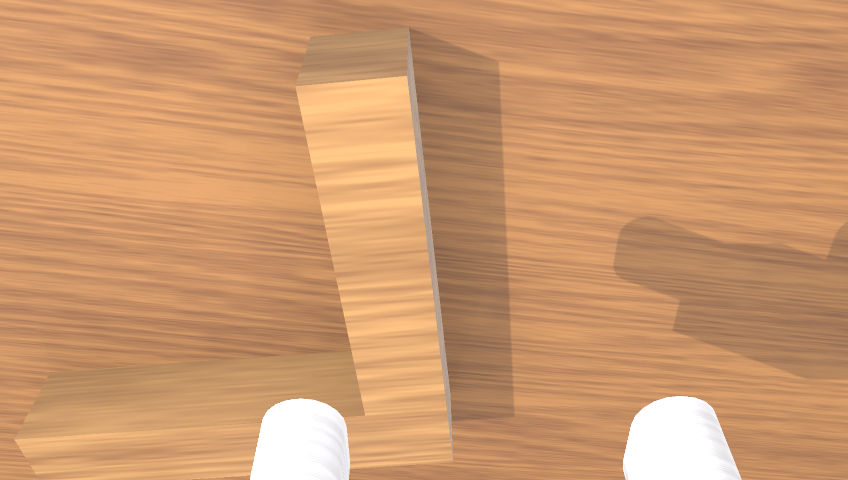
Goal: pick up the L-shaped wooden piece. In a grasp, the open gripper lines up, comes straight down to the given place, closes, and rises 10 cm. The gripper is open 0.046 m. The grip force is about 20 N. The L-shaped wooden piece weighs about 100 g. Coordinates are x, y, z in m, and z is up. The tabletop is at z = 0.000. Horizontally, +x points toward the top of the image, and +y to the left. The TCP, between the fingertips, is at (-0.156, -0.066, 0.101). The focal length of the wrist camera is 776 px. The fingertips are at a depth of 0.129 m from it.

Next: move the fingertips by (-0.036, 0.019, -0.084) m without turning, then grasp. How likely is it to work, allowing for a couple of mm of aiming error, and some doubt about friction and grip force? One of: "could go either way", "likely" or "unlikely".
likely

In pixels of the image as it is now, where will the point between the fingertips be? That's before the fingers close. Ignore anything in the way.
(393, 284)

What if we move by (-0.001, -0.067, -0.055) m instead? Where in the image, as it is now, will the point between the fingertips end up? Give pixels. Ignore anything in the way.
(769, 247)

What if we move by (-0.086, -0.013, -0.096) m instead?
(493, 380)

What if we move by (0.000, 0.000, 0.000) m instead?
(488, 442)
